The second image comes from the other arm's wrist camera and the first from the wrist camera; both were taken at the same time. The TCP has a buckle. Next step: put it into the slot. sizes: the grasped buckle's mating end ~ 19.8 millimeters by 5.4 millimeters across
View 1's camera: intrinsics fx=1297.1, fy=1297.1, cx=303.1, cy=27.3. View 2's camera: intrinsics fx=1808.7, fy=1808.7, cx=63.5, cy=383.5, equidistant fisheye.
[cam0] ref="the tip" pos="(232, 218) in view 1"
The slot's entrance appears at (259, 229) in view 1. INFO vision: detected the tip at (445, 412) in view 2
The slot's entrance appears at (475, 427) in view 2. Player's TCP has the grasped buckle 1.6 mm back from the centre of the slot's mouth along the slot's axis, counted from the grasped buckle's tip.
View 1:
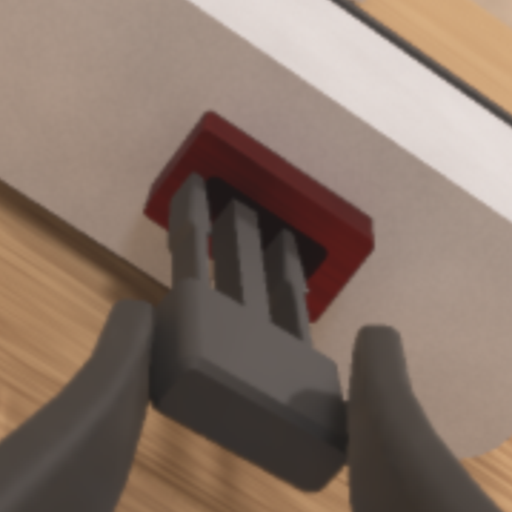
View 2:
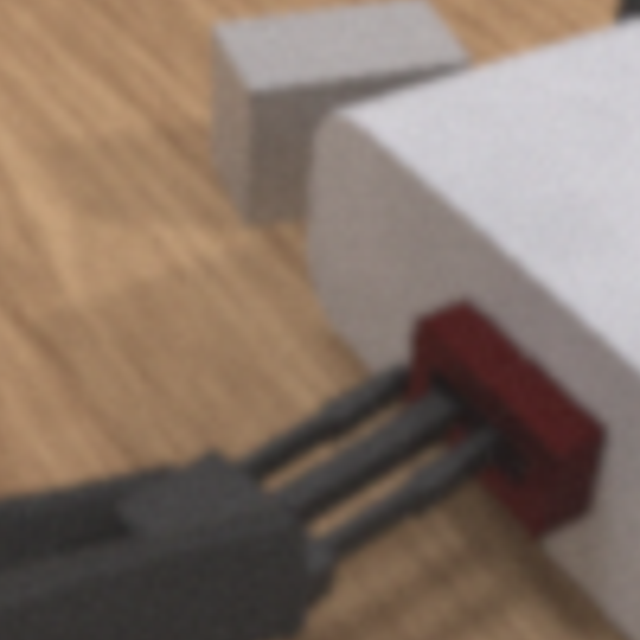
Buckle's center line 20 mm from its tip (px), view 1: (240, 297)
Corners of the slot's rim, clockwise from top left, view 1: (212, 172), (331, 251), (305, 284), (186, 206)
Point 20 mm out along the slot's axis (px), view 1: (253, 294)
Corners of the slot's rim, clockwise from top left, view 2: (431, 362), (528, 458), (521, 495), (426, 398)
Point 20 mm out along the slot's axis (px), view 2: (346, 482)
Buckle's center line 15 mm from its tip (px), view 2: (360, 465)
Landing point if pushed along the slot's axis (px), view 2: (455, 408)
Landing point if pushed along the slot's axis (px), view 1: (233, 213)

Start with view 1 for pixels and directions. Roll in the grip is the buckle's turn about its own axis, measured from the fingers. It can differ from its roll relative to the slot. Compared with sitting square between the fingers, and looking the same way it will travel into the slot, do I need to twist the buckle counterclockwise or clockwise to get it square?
counterclockwise

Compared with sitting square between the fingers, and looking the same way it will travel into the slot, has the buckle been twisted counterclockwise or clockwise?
clockwise

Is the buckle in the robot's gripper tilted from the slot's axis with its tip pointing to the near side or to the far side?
Near side

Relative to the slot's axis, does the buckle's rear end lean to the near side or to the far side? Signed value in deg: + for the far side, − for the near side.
6

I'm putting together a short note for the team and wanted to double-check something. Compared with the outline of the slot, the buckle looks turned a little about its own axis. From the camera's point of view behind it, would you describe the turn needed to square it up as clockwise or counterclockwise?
Counterclockwise

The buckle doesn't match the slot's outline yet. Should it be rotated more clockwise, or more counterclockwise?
It should be rotated more counterclockwise.

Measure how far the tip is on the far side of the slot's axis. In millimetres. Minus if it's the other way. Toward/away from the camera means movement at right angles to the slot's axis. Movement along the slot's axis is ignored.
-2
